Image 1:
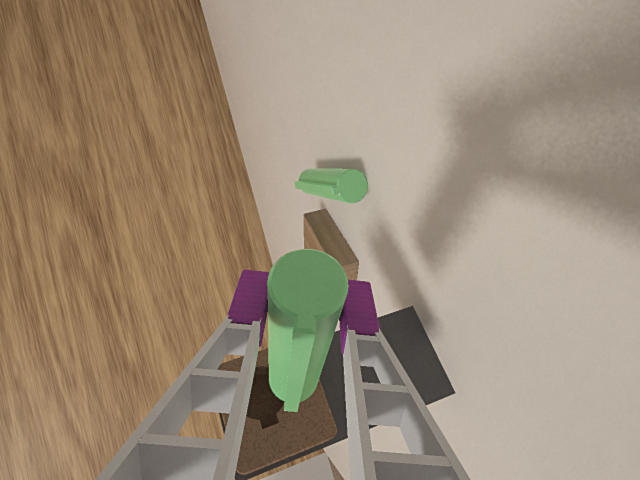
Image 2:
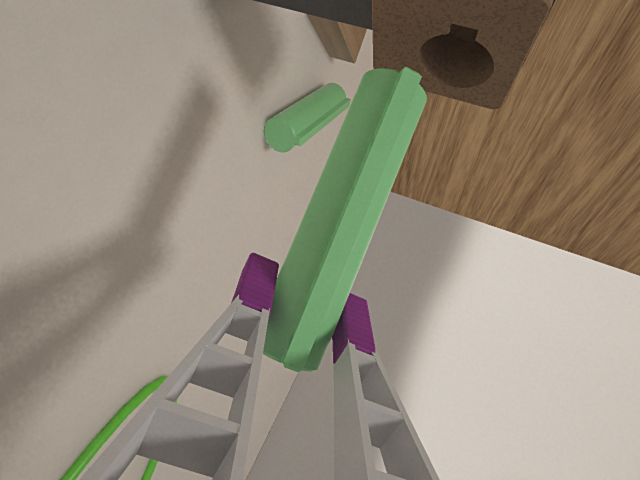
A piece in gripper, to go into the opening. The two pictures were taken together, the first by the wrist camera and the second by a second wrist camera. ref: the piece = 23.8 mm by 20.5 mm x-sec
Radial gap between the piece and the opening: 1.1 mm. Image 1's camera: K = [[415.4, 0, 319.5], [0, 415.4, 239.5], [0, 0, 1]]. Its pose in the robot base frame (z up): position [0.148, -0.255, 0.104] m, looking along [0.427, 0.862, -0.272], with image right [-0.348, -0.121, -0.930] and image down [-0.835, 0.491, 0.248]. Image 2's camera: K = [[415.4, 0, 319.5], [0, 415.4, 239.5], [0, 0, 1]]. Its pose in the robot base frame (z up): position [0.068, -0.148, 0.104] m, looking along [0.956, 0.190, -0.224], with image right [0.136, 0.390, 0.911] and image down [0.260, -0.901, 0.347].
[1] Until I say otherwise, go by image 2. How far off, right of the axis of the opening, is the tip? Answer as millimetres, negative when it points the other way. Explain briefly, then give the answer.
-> Tip at x=394, y=88, opening at x=455, y=63
Gap along the axis ≈ 14.5 mm
Pushed straight in, it lands at x=411, y=48
Its miss has a component of 45.7 px left
Scale that way ≈ 3.31 px/mm
Offset = 45.7 / 3.31 = 13.8 mm
Answer: -13.8
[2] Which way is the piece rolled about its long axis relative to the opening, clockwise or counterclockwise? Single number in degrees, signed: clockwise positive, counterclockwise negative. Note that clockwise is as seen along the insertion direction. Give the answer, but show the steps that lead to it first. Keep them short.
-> Across its tip, its midline runs from x=367, y=73 to x=421, y=102
Matched to the opening, that would run from x=365, y=79 to x=424, y=96
So it's rolled about 24° clockwise
Answer: 24
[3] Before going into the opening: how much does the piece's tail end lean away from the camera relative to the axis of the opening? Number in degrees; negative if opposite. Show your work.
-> If it were straight, the piece would be seen about 57° from end-on
It's seen about 62° from end-on
Its tail end leans 62 - 57 = 5° farther from the camera, so its tip points closer to the camera
Answer: 5
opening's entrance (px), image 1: x=260, y=392
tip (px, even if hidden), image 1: x=293, y=377
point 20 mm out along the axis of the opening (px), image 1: x=260, y=383
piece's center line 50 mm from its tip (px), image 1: x=300, y=333
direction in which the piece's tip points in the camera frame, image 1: [-0.10, 0.56, 0.82]
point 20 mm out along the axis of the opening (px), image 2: x=432, y=119
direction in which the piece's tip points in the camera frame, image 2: [0.38, -0.92, 0.11]
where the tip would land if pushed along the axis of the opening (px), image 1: x=291, y=384
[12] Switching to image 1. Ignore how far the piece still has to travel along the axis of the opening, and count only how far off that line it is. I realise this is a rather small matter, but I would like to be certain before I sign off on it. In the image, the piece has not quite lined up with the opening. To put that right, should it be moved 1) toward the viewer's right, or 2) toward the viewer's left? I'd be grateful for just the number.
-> 2
